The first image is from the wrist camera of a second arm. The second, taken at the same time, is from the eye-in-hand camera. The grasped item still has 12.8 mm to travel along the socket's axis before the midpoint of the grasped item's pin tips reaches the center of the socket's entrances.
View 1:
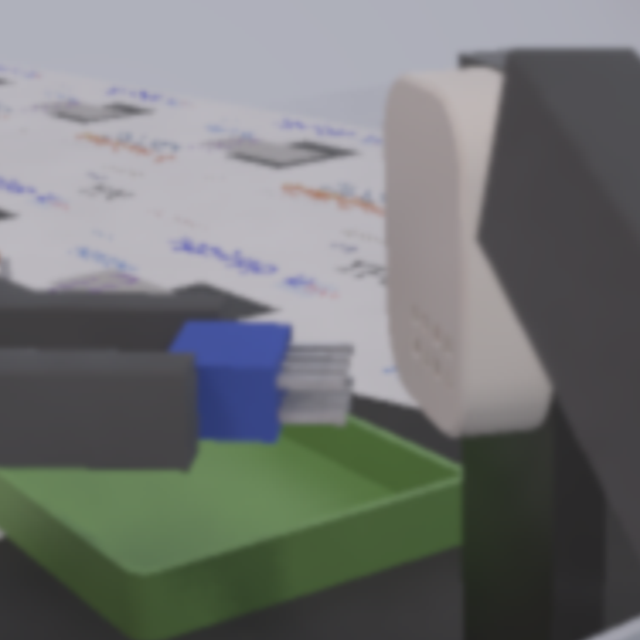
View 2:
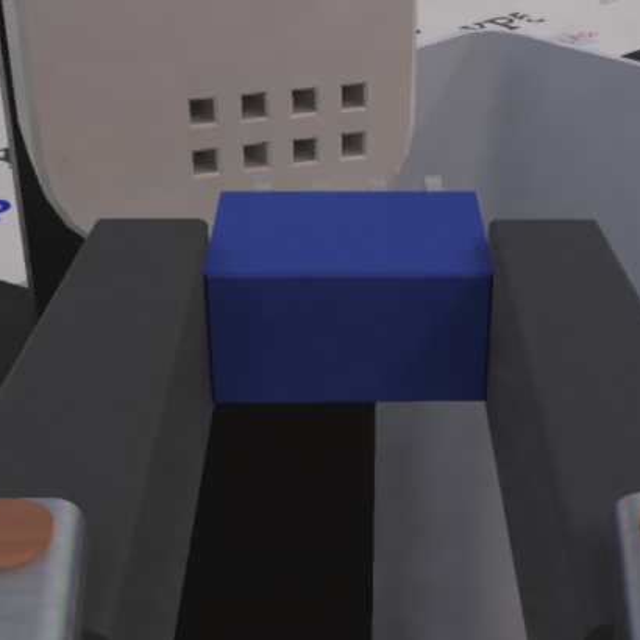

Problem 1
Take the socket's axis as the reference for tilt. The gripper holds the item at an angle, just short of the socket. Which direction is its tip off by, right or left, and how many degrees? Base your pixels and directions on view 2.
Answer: Right, 19 degrees
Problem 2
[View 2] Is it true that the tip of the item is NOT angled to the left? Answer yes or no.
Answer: yes
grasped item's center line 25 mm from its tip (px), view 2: (349, 337)
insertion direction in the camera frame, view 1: [0.99, -0.09, 0.08]
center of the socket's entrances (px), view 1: (430, 346)
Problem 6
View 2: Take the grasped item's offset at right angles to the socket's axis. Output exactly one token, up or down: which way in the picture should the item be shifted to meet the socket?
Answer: up
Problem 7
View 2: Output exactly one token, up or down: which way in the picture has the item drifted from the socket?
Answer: down
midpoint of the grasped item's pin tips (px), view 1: (349, 382)
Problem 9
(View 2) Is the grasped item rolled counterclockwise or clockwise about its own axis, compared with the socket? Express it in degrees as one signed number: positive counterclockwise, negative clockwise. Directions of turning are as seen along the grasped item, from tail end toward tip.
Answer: 0
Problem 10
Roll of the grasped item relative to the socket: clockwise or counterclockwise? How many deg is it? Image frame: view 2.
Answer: 0°
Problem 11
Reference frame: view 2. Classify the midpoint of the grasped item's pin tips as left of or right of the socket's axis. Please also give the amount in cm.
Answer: right, 0.3 cm
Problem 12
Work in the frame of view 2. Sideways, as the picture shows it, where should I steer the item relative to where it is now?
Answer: Further left
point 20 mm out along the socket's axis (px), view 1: (295, 358)
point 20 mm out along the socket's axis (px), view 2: (348, 206)
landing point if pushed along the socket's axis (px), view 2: (306, 160)
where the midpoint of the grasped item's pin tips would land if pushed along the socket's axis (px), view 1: (436, 374)
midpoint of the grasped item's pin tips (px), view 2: (348, 208)
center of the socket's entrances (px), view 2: (280, 129)
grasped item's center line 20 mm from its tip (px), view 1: (211, 378)
